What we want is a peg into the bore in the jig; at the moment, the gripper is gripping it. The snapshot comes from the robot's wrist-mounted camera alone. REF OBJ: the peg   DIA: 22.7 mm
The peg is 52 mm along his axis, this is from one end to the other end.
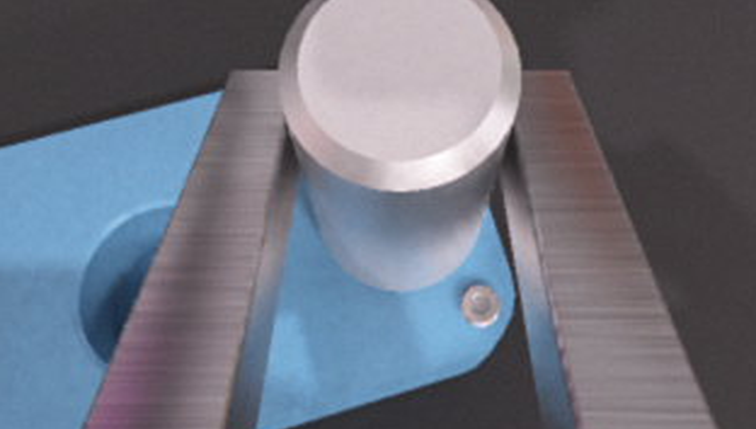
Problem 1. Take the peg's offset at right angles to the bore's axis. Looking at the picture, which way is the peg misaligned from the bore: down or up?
Up
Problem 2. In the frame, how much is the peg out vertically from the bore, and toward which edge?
10.3 mm, toward the top edge
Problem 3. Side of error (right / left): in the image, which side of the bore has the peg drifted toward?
Right
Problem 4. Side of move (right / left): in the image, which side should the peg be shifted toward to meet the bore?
Left
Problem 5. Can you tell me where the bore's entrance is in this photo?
[162, 288]
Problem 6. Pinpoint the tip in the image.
[399, 210]
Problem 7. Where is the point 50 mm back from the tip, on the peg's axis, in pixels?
[399, 69]
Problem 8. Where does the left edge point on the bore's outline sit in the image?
[78, 288]
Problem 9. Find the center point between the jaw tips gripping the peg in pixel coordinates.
[399, 115]
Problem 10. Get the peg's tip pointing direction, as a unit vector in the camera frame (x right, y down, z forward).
[0.00, 0.48, 0.88]
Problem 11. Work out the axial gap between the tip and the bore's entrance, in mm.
1.4 mm
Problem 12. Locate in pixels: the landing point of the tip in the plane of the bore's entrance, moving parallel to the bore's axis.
[399, 212]
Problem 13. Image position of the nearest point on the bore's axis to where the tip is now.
[159, 286]
